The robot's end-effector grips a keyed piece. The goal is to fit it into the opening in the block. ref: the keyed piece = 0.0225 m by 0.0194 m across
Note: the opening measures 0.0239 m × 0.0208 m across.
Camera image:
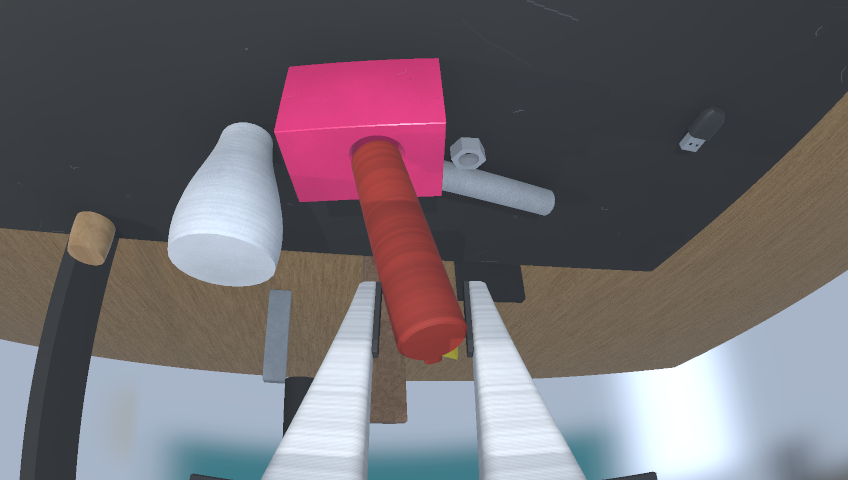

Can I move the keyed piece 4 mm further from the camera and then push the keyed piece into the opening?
Not yet. Tilt the keyed piece's back end 11 degrees to the left and 14 degrees further from the camera, pivoting on its tip. Then make that move, and push it straight in.
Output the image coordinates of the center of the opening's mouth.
[377, 154]
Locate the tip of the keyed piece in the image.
[375, 160]
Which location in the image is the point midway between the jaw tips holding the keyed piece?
[422, 284]
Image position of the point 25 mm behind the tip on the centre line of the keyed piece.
[388, 201]
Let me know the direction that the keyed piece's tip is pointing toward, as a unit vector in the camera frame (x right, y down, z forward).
[-0.26, -0.70, 0.67]
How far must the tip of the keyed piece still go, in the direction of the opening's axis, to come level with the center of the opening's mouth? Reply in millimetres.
6 mm
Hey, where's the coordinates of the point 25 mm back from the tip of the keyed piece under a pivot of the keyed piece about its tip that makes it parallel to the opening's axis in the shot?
[375, 214]
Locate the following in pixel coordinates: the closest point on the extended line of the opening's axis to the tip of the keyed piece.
[376, 167]
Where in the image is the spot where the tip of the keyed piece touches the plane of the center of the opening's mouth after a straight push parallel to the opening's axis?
[376, 147]
